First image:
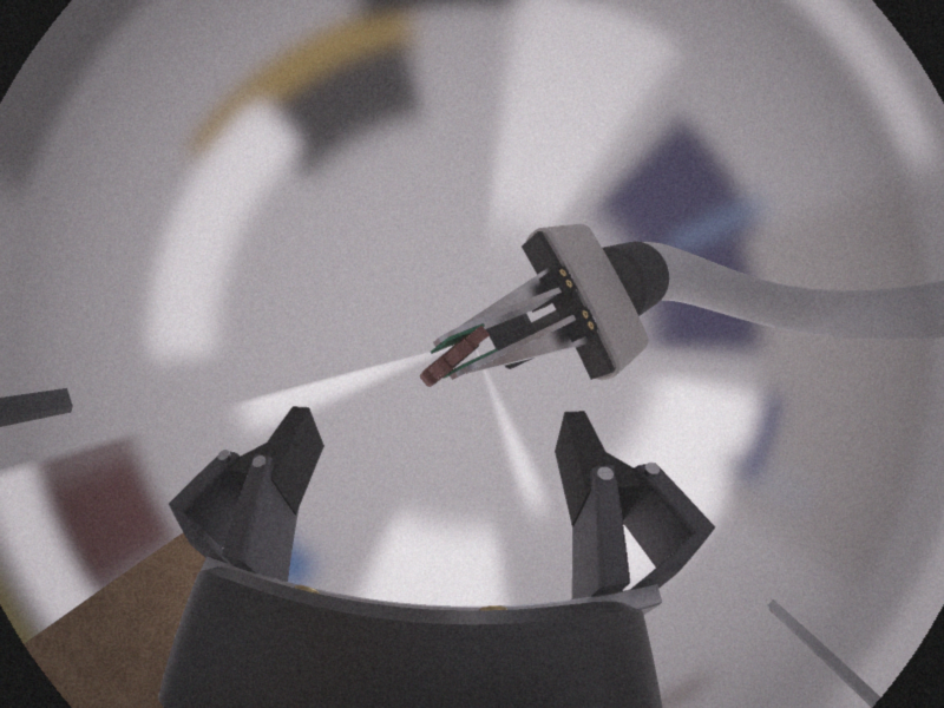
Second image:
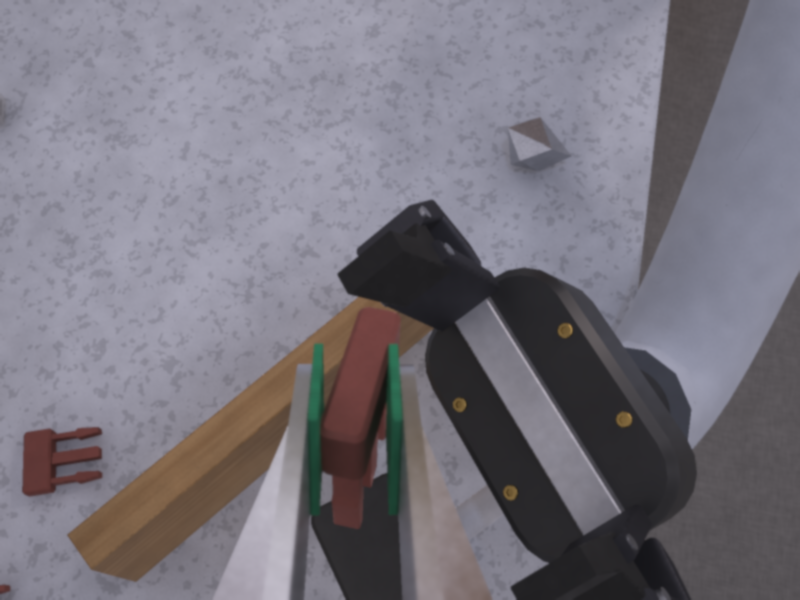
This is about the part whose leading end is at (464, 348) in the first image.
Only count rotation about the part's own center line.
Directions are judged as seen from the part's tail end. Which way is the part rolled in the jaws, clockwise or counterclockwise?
clockwise

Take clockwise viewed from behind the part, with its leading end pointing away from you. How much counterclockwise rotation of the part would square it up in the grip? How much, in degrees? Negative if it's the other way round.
+14

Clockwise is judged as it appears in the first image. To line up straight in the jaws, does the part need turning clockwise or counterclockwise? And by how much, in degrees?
clockwise, 14°
